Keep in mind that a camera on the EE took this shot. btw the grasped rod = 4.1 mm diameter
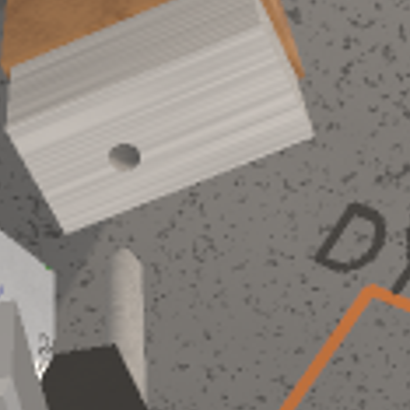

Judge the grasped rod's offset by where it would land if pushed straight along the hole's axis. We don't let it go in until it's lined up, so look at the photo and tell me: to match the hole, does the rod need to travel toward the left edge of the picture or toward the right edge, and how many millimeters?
Toward the right edge, 0.8 mm
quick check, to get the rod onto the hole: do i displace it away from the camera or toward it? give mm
away from the camera, 7.3 mm
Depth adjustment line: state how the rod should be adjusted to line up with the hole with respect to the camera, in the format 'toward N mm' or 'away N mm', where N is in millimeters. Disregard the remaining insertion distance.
away 7.3 mm
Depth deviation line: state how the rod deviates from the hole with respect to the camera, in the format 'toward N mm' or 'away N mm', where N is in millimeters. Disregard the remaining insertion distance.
toward 7.3 mm
